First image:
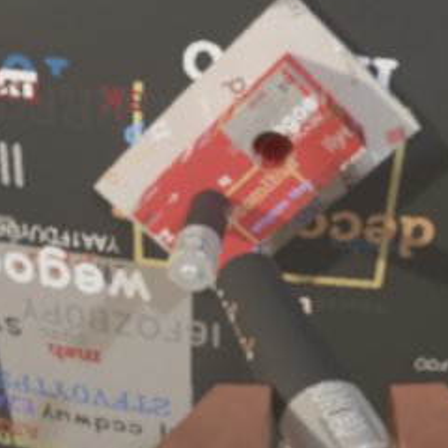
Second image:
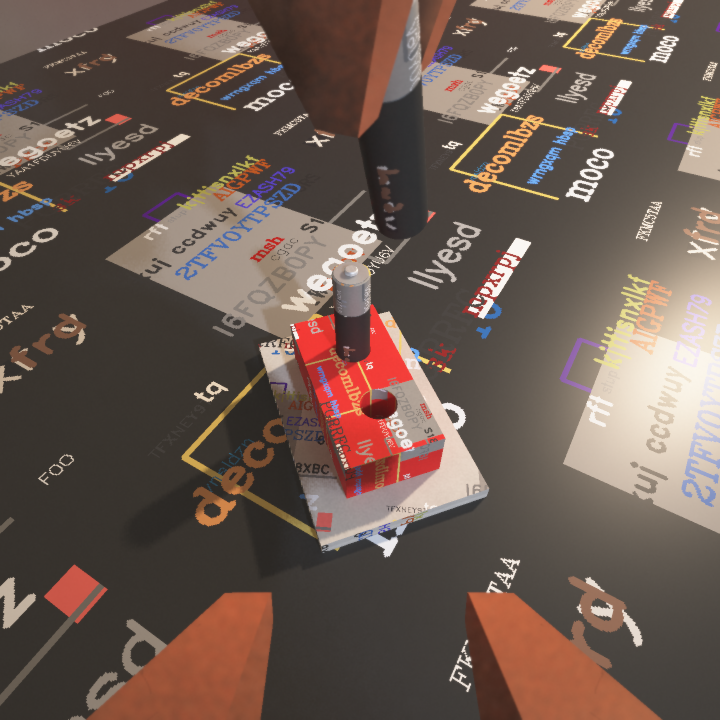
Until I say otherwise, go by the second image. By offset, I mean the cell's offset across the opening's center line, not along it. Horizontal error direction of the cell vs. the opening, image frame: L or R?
R
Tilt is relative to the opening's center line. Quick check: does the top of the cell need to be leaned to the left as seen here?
No.
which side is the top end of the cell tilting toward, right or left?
left
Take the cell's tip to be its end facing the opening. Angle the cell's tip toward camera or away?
toward
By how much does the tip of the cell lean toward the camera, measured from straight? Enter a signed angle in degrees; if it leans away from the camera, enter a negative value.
-20°
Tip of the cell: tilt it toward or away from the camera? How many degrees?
Toward, 20°
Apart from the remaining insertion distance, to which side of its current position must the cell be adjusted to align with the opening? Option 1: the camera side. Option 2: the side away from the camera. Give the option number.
2
